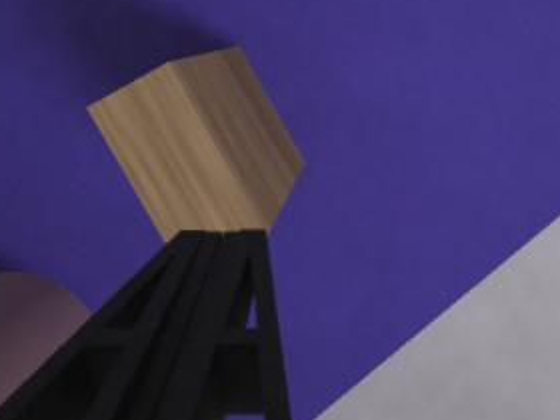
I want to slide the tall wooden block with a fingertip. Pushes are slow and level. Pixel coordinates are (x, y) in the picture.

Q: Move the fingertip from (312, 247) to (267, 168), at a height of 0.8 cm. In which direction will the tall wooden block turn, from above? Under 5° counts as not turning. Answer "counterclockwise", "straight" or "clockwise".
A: straight
